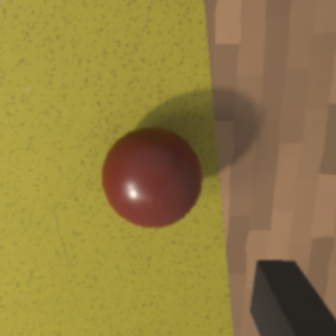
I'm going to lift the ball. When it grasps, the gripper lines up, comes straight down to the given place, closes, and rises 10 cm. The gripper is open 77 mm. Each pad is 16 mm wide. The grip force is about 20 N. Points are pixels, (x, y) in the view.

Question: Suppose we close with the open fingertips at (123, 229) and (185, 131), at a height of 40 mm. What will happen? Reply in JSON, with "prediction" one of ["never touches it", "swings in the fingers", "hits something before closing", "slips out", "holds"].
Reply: {"prediction": "holds"}
